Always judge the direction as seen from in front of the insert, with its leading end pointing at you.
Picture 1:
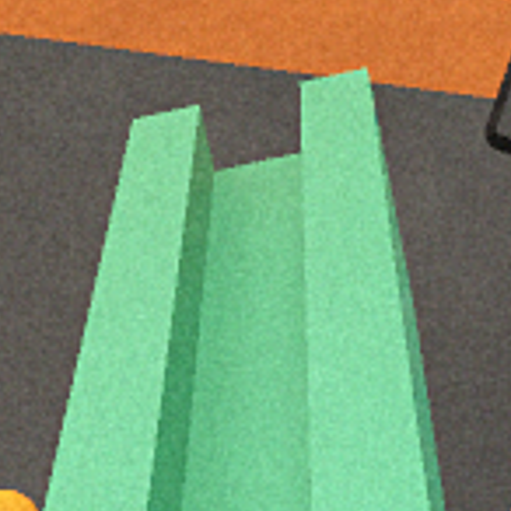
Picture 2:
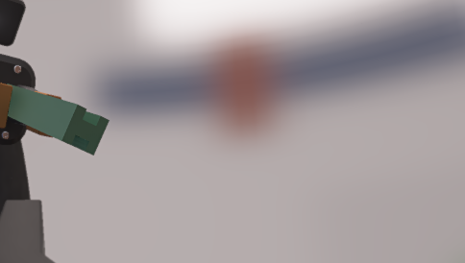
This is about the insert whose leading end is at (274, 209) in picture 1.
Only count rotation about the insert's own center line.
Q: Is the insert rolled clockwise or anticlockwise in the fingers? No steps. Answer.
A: Clockwise
